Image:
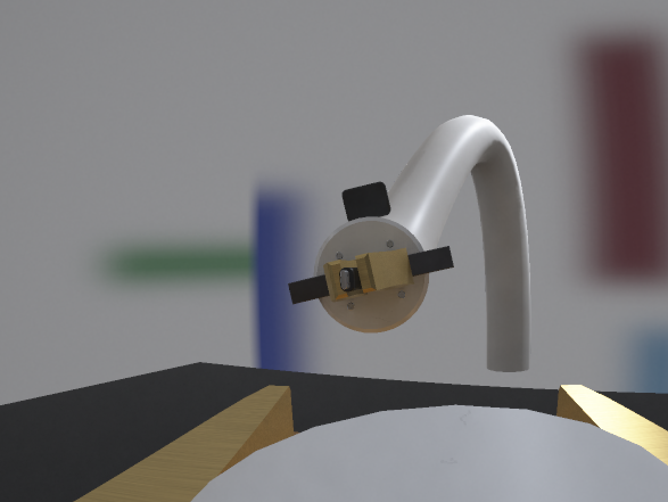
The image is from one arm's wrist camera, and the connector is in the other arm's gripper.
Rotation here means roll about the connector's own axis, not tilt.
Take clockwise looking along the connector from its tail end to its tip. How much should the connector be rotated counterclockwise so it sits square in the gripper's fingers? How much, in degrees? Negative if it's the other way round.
-8
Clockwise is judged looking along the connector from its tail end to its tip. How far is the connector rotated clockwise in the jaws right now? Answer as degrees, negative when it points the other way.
-8
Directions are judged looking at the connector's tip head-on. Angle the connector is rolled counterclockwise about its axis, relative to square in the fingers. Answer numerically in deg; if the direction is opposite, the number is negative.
-8
